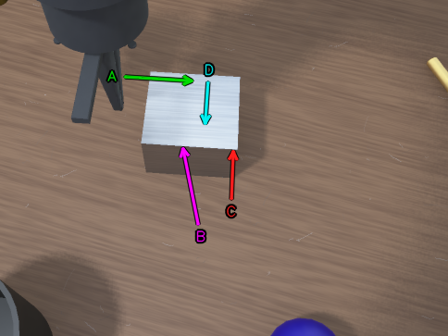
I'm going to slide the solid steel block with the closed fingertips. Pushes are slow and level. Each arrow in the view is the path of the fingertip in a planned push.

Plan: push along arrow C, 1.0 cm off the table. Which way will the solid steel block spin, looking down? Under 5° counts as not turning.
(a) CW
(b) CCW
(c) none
b
